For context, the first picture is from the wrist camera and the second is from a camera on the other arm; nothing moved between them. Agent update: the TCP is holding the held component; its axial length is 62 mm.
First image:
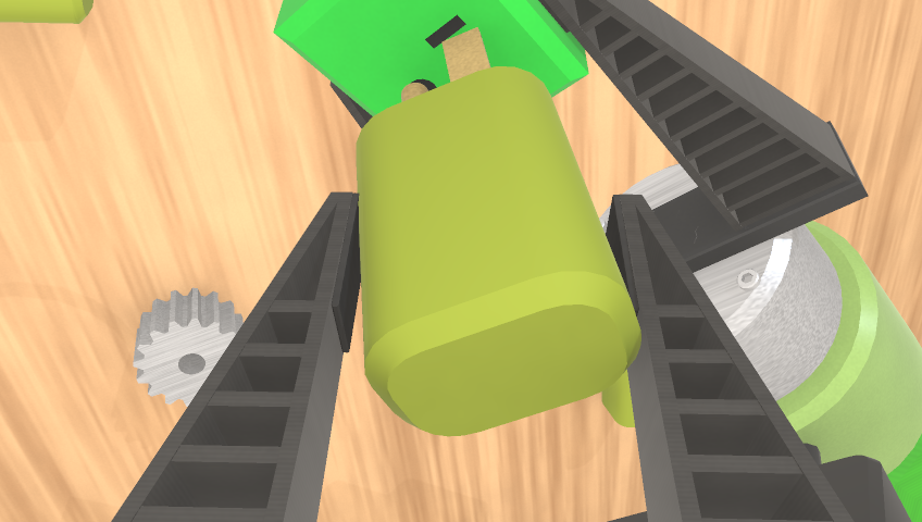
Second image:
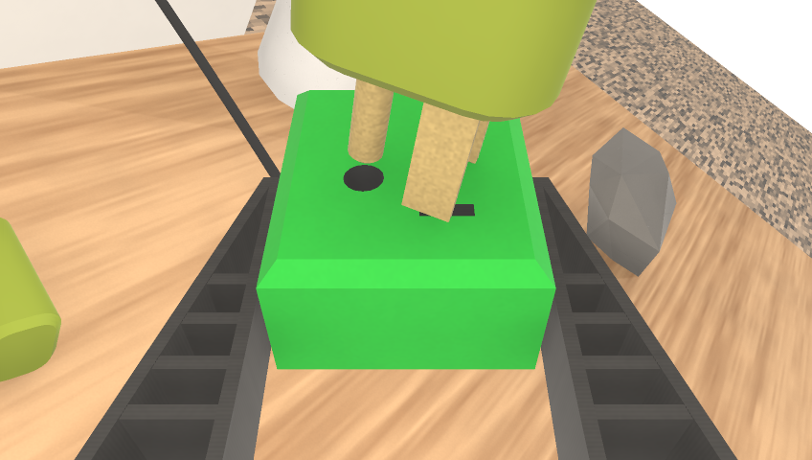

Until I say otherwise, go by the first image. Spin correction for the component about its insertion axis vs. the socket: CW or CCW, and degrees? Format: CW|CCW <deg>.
CCW 20
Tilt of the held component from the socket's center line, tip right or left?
Left
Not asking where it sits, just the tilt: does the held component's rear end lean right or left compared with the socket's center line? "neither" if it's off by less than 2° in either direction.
Right
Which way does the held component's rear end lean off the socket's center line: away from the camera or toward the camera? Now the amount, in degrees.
Toward, 5°
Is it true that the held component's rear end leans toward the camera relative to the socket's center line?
Yes
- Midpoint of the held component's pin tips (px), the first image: (446, 80)
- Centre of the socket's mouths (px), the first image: (447, 74)
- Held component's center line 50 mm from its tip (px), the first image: (492, 296)
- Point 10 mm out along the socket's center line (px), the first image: (446, 111)
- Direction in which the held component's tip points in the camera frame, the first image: [-0.13, -0.70, 0.70]
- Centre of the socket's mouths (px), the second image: (406, 177)
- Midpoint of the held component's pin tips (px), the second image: (405, 168)
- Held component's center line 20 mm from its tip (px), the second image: (433, 34)
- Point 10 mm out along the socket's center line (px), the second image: (407, 116)
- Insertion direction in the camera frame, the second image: [0.00, 0.70, 0.71]
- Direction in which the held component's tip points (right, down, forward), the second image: [-0.16, 0.68, 0.72]
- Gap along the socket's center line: 1.6 mm
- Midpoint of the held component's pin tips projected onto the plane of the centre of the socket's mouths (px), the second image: (405, 177)
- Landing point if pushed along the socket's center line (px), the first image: (446, 74)
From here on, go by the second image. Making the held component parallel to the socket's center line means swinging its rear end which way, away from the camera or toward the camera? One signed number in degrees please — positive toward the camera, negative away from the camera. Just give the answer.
-1
